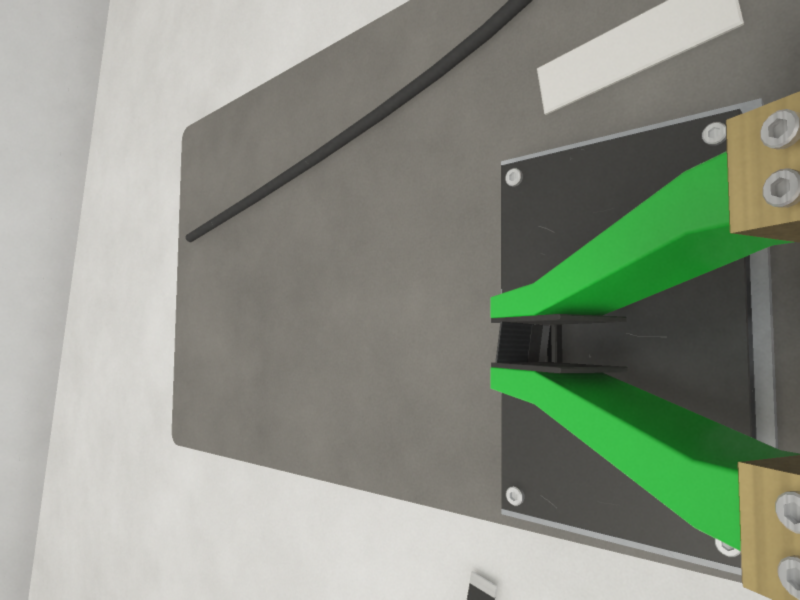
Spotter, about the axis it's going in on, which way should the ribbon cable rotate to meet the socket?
Counterclockwise
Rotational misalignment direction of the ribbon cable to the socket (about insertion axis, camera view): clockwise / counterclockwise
clockwise
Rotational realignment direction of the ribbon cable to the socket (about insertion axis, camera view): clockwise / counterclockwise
counterclockwise
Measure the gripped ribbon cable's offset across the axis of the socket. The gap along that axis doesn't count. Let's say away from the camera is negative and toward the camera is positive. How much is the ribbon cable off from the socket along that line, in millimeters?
+3.8 mm
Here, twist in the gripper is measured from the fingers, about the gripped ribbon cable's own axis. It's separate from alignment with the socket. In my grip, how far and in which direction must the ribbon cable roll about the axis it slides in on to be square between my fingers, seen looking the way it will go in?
8° counterclockwise
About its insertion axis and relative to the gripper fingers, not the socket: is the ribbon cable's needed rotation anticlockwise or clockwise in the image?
anticlockwise
